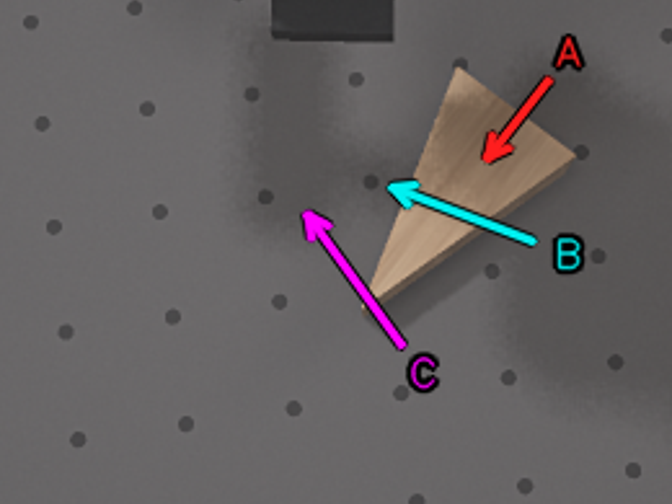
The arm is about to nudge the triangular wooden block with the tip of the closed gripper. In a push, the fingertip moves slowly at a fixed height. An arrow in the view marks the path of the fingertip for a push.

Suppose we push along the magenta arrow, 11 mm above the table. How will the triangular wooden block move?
It slides, and turns clockwise by about 45° (seen from above).
